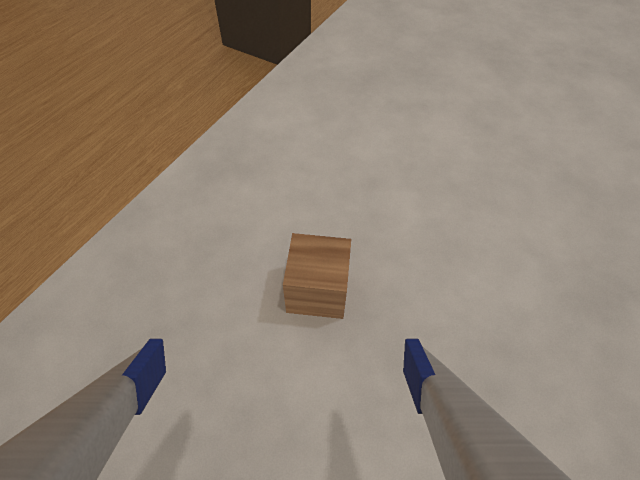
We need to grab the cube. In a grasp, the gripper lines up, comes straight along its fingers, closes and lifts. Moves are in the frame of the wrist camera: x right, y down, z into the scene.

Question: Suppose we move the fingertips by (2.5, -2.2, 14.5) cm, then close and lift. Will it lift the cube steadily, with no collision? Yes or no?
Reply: Yes

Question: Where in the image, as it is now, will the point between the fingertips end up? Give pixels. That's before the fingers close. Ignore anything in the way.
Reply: (340, 264)
